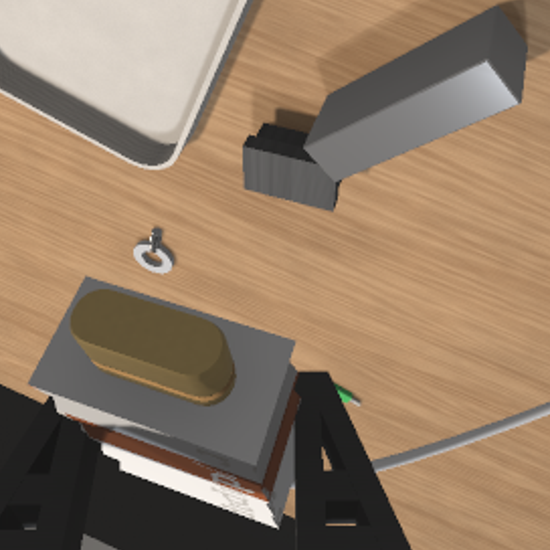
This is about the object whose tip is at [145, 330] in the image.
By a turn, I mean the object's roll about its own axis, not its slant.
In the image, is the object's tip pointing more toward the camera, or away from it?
toward

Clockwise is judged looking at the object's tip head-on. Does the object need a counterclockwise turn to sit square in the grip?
yes

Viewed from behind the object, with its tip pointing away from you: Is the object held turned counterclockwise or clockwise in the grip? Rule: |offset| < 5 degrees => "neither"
counterclockwise

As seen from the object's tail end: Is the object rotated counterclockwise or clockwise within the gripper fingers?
counterclockwise
